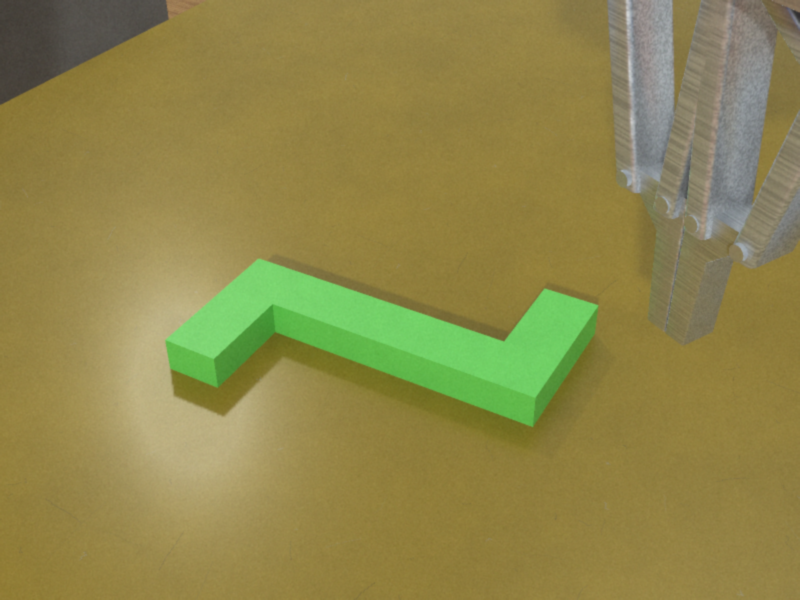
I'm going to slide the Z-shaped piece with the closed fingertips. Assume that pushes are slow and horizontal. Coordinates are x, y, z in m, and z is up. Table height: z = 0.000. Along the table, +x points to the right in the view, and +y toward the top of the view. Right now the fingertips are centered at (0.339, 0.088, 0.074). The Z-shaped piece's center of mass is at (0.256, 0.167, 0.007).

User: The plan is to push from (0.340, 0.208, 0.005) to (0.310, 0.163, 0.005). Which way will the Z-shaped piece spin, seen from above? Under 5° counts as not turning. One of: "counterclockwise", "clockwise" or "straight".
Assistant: clockwise

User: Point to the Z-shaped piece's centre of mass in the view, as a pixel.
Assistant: (385, 336)
